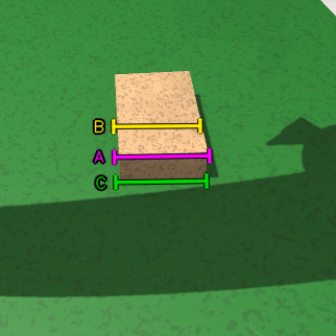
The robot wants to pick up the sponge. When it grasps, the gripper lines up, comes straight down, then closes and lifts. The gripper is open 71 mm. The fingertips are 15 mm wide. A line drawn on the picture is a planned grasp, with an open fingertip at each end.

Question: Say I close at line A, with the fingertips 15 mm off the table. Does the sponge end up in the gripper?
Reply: Yes.
